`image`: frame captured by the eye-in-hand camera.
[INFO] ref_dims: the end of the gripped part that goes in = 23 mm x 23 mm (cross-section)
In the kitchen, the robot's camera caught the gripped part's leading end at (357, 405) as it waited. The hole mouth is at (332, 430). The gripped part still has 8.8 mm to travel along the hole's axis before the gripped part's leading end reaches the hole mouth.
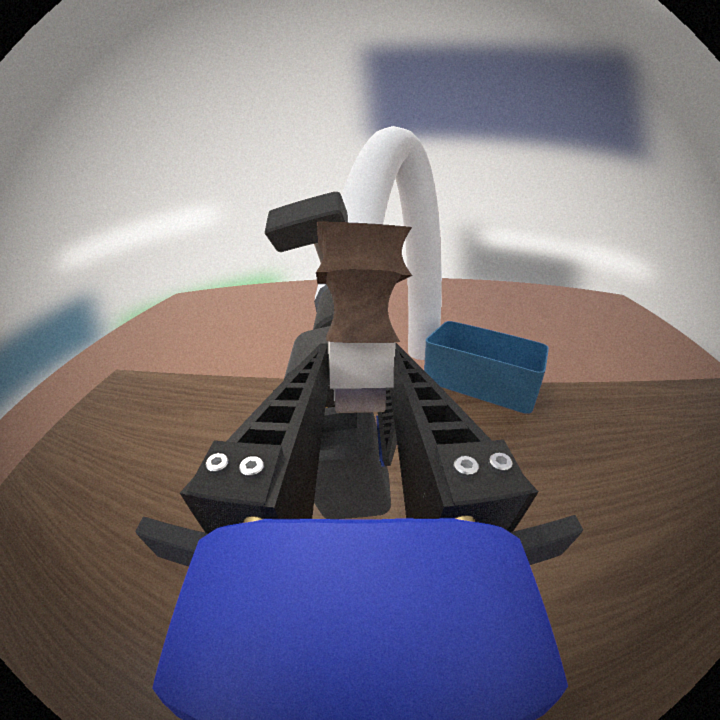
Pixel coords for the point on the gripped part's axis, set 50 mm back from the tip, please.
(359, 303)

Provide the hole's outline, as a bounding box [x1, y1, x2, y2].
[304, 410, 357, 452]

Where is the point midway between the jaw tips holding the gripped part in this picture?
(358, 359)

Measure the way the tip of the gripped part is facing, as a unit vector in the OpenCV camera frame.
[-0.01, 0.99, 0.14]

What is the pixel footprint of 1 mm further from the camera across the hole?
1.3

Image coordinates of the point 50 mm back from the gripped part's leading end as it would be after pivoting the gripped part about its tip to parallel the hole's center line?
(331, 313)

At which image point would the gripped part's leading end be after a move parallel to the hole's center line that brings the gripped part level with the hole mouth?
(361, 418)

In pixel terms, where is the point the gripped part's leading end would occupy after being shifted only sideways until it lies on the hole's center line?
(327, 418)

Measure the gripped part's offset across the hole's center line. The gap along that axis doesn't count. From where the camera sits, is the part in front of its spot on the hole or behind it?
behind

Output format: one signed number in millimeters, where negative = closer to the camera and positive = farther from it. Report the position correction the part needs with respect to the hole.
-2

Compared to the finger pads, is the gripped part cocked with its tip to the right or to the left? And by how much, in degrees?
Left, 0.8°

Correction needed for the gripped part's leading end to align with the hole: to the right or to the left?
Left

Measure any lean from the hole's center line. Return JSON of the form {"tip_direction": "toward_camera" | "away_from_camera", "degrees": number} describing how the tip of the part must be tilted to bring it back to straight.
{"tip_direction": "away_from_camera", "degrees": 20.1}

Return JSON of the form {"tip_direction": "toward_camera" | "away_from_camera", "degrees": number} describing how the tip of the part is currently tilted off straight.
{"tip_direction": "toward_camera", "degrees": 20.1}

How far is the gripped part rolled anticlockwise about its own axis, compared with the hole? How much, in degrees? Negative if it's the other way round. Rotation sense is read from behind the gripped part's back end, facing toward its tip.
9.9

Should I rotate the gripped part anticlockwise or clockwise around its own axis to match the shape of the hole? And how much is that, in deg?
Clockwise, 9.9°

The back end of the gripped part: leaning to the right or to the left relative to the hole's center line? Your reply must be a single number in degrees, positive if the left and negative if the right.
-17.6

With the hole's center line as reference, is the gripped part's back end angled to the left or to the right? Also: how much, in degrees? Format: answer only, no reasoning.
Right, 17.6°

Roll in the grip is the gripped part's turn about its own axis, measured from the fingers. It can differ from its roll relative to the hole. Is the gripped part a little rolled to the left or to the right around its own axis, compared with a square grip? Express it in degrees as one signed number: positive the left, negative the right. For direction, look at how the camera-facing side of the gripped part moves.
-6.9

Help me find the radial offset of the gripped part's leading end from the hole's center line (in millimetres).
16 mm
